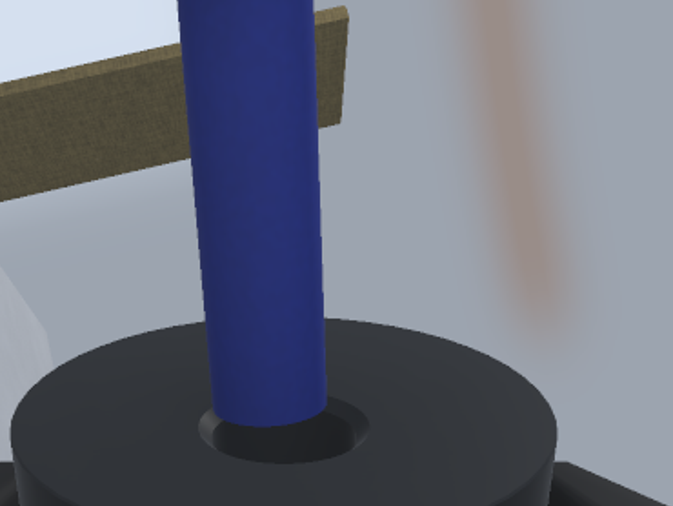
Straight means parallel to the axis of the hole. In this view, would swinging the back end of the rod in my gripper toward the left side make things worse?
Yes
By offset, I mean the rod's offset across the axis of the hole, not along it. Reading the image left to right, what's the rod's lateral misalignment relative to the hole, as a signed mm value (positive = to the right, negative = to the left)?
-1 mm
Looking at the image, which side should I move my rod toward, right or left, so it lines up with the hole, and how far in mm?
Right, 1 mm
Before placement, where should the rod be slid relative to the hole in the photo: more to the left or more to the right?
It should be slid more to the right.
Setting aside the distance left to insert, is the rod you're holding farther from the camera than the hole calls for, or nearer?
Farther
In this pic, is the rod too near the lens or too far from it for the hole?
Too far
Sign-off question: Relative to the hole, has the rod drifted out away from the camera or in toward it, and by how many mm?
Out away from the camera, 2 mm
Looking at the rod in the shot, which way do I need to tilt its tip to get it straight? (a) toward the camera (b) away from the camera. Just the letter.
b
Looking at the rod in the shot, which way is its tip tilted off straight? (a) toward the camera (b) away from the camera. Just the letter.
a
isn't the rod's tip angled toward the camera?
yes
